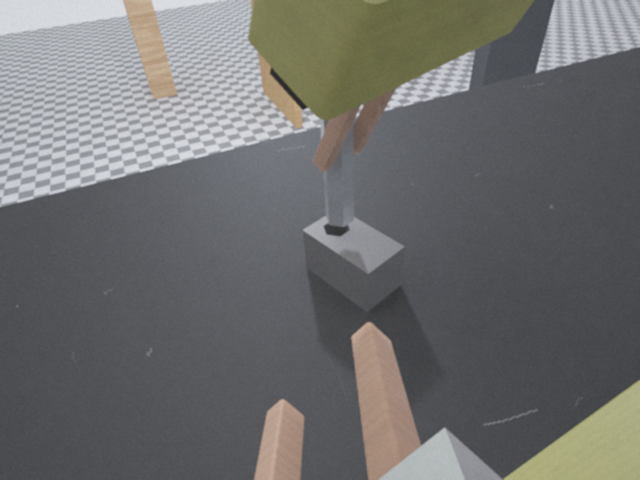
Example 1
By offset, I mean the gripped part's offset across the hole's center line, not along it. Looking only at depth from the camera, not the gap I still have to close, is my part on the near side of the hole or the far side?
It's on the near side.
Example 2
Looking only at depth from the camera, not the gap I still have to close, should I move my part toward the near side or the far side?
Toward the far side.
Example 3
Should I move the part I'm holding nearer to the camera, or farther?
I should move it farther.
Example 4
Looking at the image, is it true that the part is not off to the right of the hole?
No
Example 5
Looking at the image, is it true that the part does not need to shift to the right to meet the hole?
Yes
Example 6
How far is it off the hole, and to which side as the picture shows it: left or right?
2.3 mm to the right
